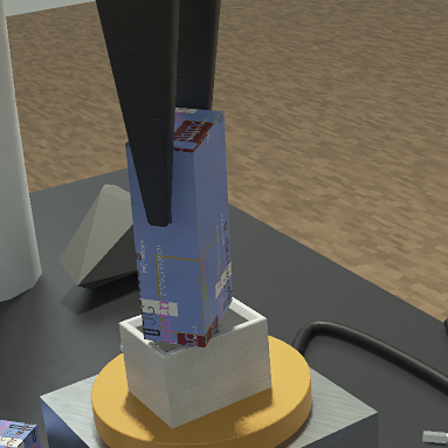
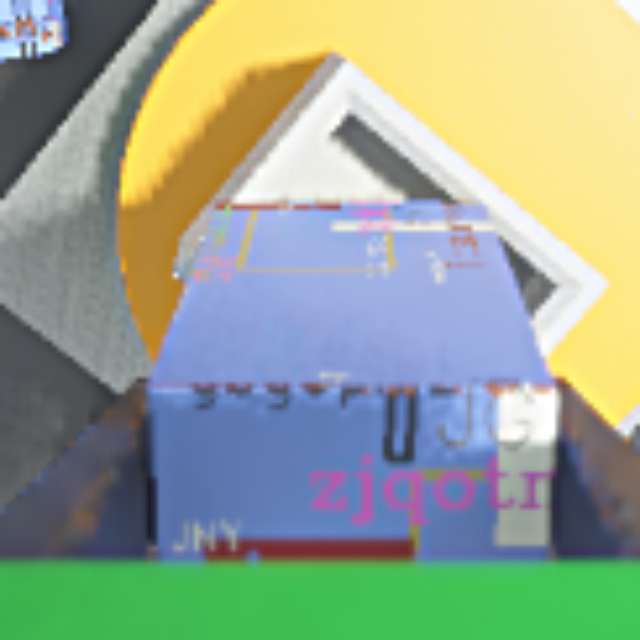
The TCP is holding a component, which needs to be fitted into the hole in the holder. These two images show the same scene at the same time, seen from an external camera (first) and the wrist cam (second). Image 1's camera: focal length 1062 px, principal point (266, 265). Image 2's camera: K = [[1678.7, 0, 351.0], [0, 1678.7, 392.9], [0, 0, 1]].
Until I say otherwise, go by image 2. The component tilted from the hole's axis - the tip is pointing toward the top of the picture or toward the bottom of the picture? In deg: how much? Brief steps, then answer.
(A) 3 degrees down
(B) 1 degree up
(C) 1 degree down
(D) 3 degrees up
Tip at (351, 292)
50 mm back along its center line: (351, 426)
If it were straight, that would be at (383, 394)
The difference has a component of 31.6 px toward the bottom of the picture
At about 10.52 px/mm, that's 31.6 / 10.52 = 3.0 mm
Its tail end leans asin(3.0 / 50) = 3° that way, so its tip points toward the top of the picture
Answer: D

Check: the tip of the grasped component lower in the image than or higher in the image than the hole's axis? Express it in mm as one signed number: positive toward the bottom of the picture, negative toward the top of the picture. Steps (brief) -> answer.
Tip at (351, 292), hole at (393, 279)
Gap along the axis ≈ 2.7 mm
Pushed straight in, it lands at (350, 288)
Its miss has a component of 8.4 px toward the bottom of the picture
Scale that way ≈ 8.07 px/mm
Offset = 8.4 / 8.07 = 1.0 mm
Answer: 1.0

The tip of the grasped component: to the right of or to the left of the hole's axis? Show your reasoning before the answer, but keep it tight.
Tip at (351, 292), hole at (393, 279)
Gap along the axis ≈ 2.7 mm
Pushed straight in, it lands at (350, 288)
Its miss has a component of 42.9 px to the left
Scale that way ≈ 8.17 px/mm
Offset = 42.9 / 8.17 = 5.3 mm
Answer: left

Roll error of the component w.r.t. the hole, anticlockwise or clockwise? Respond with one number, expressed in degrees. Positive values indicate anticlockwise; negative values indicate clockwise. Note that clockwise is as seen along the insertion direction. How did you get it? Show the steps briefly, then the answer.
Across its tip, its midline runs from (224, 292) to (478, 292)
Matched to the hole, that would run from (252, 211) to (447, 370)
So it's rolled about 40° anticlockwise
Answer: 40
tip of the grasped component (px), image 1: (189, 320)
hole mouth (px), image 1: (192, 319)
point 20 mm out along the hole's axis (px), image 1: (186, 269)
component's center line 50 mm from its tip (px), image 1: (180, 191)
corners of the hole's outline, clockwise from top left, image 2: (350, 111), (562, 289), (433, 438), (220, 269)
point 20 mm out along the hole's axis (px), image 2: (407, 311)
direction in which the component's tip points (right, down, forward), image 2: [0.00, -0.30, 0.95]
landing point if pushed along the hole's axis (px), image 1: (190, 327)

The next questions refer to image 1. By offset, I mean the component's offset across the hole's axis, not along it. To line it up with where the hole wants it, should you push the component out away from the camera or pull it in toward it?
Push out

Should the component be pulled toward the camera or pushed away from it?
pushed
